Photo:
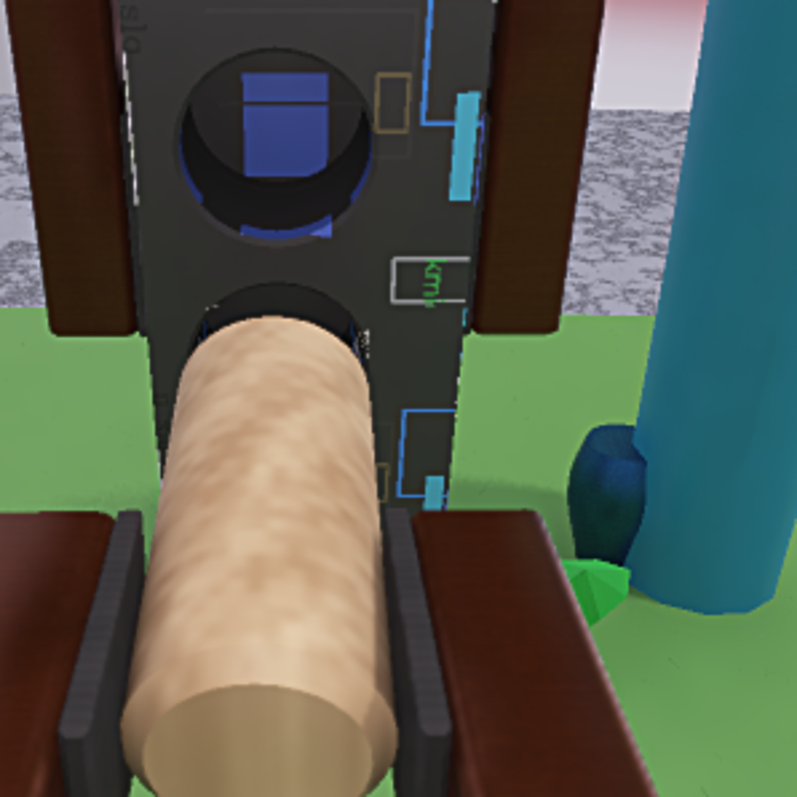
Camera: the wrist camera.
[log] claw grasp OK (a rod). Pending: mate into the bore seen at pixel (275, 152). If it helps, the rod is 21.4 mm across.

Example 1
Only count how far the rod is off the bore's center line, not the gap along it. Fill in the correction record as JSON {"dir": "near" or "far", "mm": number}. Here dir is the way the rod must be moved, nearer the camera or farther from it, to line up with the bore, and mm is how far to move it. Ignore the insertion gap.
{"dir": "near", "mm": 22.0}
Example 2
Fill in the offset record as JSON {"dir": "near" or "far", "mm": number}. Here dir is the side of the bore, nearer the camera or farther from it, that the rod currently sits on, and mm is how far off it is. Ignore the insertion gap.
{"dir": "far", "mm": 22.0}
